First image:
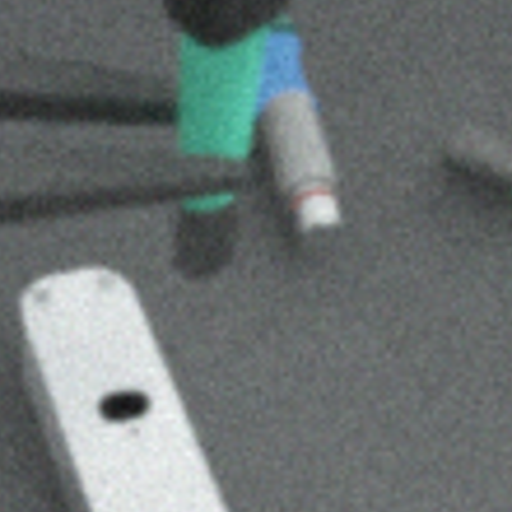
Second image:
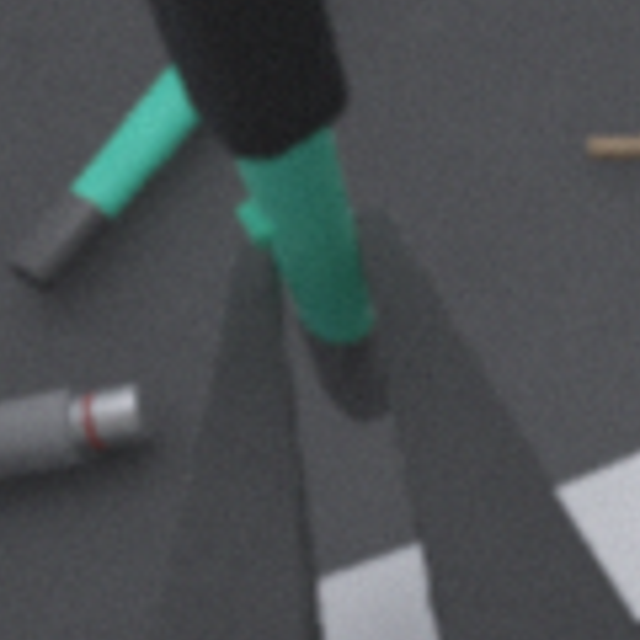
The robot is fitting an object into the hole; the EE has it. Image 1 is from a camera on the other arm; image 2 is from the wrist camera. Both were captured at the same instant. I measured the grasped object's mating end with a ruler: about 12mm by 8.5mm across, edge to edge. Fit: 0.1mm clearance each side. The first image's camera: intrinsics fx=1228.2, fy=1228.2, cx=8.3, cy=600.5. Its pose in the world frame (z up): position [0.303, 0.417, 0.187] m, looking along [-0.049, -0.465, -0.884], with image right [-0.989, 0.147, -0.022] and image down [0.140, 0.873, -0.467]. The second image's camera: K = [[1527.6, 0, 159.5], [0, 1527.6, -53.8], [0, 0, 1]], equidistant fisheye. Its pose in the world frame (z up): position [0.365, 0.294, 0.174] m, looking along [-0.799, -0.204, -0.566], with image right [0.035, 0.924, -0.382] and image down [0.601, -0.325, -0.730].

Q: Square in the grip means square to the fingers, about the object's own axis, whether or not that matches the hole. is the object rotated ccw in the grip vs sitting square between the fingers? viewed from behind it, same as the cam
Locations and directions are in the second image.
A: yes
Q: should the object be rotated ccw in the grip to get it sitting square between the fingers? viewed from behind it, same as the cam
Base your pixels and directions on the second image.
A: no
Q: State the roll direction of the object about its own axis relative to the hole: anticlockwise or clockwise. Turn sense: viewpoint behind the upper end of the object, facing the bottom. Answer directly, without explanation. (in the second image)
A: Anticlockwise
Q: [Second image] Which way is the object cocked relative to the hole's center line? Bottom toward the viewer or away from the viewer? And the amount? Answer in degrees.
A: Away, 7 deg
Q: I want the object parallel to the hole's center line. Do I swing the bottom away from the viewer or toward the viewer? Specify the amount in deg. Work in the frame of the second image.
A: Toward, 7 deg
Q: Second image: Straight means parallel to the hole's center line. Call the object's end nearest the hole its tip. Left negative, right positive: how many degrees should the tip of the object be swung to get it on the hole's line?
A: 5°
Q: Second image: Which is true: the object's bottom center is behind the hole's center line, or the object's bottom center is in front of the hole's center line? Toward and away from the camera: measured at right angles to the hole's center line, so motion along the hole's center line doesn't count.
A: Behind
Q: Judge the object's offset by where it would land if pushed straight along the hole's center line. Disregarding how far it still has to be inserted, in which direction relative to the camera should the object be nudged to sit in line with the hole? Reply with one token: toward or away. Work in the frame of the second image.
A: toward
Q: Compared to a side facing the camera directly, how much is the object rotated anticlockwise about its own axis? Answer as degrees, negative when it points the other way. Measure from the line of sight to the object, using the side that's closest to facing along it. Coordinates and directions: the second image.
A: +19
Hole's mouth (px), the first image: x=124, y=405
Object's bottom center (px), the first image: x=203, y=258
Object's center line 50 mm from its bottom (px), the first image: x=222, y=56
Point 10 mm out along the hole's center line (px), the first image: x=127, y=376
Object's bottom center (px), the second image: x=360, y=387
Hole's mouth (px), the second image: x=457, y=599
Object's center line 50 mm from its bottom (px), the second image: x=285, y=155
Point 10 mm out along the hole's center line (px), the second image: x=440, y=570
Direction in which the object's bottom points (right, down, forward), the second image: [0.26, 0.71, 0.66]
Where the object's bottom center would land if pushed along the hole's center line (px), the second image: x=438, y=529
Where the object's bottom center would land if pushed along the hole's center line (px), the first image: x=181, y=394
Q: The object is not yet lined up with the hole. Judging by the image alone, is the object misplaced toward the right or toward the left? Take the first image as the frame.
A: Toward the right
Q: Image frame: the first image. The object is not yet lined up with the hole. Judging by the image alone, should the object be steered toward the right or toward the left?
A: Toward the left
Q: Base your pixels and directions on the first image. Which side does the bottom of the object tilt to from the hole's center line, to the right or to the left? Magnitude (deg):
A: Right, 3 deg
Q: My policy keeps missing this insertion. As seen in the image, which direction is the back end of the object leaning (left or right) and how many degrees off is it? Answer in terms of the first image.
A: Left, 3 degrees
